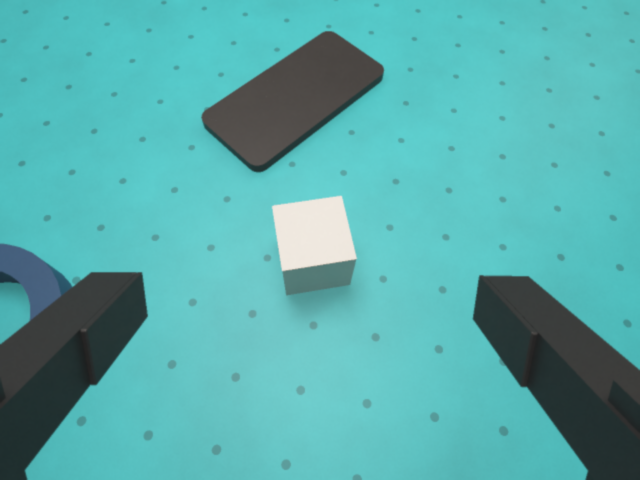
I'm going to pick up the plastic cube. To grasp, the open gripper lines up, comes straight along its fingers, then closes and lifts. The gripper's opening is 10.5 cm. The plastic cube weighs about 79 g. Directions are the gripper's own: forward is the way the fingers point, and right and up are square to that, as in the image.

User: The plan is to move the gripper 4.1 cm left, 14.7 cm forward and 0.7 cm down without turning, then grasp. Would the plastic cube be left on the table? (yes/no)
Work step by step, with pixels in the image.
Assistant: Open fingertips: (168, 202) and (331, 204)
Their height above the table: 3.8 cm
Way in: a finger hits the plastic cube at (333, 222).
Answer: yes

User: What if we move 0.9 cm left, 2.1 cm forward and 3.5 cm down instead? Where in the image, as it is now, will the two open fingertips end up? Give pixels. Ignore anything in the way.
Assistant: (153, 350) and (422, 352)

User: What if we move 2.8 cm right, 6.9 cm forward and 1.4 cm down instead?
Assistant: (262, 258) and (478, 260)

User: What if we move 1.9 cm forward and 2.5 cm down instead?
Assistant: (172, 331) and (448, 333)

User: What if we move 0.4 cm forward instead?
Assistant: (149, 289) and (471, 292)

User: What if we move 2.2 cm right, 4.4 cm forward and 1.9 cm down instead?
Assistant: (240, 289) and (482, 291)

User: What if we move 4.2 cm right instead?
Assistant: (279, 295) and (605, 298)
